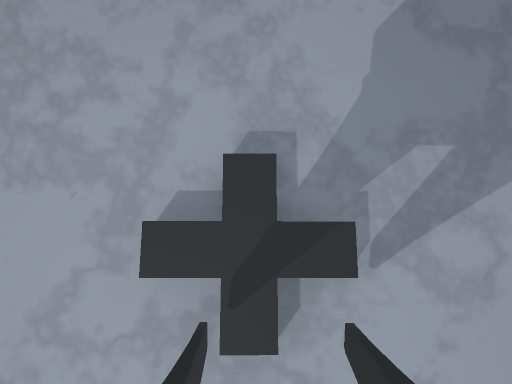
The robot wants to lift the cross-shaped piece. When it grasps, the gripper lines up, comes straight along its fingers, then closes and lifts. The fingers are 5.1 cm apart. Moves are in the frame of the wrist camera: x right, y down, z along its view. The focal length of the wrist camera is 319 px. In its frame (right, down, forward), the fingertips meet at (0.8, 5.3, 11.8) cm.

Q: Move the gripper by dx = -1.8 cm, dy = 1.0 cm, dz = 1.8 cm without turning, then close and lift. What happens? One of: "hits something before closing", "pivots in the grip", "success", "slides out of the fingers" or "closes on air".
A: success
